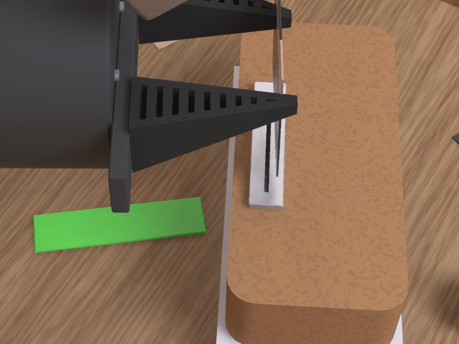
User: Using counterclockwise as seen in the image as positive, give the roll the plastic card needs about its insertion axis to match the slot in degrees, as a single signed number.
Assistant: -4
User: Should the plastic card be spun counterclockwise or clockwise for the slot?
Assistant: Clockwise
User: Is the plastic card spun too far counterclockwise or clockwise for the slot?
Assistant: Counterclockwise
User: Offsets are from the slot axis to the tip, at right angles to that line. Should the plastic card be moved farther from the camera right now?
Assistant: No
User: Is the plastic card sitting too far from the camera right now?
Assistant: Yes
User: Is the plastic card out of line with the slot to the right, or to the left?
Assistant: right
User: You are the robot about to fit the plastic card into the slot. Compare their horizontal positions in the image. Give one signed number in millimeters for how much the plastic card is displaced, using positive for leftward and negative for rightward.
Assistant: -2.2 mm
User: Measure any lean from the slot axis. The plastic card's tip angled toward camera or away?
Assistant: away
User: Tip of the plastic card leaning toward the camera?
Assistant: No
